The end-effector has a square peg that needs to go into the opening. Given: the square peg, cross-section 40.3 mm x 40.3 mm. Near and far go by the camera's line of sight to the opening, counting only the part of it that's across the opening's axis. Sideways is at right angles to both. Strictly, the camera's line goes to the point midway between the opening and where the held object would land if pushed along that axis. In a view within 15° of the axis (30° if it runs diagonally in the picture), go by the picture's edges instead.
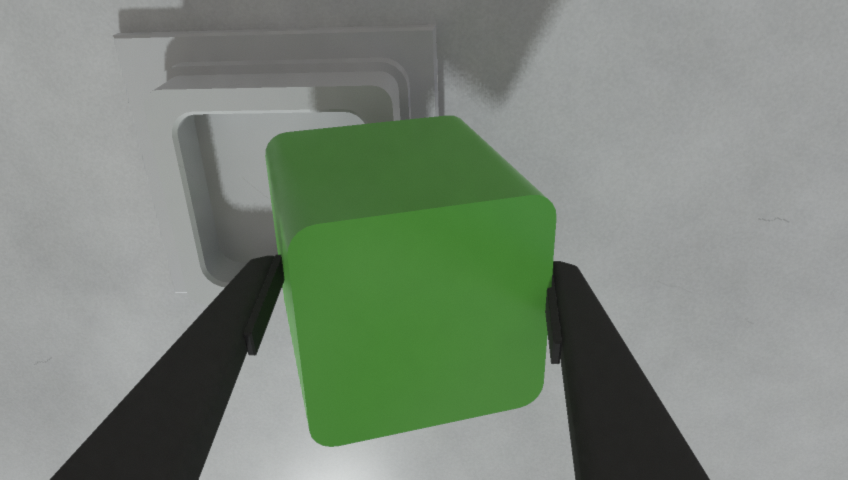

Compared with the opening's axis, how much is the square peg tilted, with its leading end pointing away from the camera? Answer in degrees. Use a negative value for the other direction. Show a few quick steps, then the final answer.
Leading end at [374, 218]
30 mm back along its center line: [412, 292]
If it were straight, that would be at [349, 296]
The difference has a component of 23.8 px closer to the camera
At about 5.09 px/mm, that's 23.8 / 5.09 = 4.7 mm
Its back end leans asin(4.7 / 30) = 9° that way, so its leading end points farther from the camera
Answer: 9

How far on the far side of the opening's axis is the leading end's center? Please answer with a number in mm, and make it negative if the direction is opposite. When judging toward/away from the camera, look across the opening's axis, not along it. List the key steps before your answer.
Leading end at [374, 218], opening at [280, 204]
Gap along the axis ≈ 9.7 mm
Pushed straight in, it lands at [380, 198]
Its miss has a component of 47.8 px closer to the camera
Scale that way ≈ 4.06 px/mm
Offset = 47.8 / 4.06 = 11.8 mm
Answer: -11.8

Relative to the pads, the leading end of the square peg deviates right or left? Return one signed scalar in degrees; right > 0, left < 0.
-20

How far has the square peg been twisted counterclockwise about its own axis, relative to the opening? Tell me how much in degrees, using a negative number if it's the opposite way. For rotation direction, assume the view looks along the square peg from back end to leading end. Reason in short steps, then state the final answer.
Across its leading end, its midline runs from [275, 231] to [467, 205]
Matched to the opening, that would run from [275, 233] to [467, 203]
So it's rolled about 1° clockwise
Answer: -1

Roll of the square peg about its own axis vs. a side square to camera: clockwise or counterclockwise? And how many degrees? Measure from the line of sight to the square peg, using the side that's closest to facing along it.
21° clockwise

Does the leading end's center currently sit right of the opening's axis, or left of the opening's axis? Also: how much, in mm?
19.0 mm right

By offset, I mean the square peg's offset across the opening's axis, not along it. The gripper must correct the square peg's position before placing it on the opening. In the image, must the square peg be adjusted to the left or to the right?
To the left
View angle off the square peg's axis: 28°
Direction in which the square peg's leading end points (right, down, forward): [-0.27, -0.44, 0.86]
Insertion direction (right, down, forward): [0.07, -0.46, 0.88]
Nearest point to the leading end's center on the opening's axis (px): [268, 224]
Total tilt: 20°
